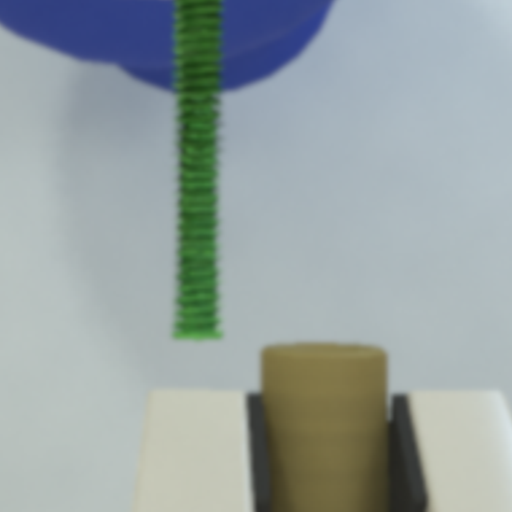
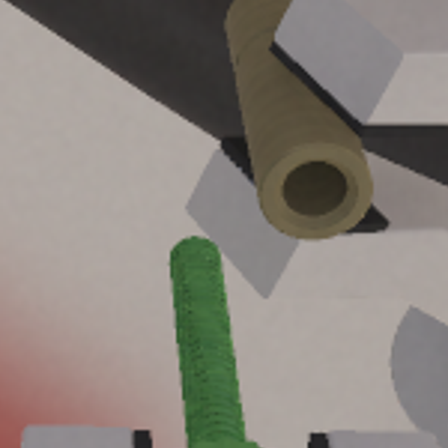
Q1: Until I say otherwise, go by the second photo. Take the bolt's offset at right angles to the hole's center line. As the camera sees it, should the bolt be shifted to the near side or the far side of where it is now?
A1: the near side
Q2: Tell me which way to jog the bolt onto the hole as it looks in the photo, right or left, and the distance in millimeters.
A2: Right, 14.7 millimeters
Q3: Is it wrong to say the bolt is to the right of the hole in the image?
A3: Yes
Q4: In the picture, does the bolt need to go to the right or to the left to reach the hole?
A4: It needs to go to the right.
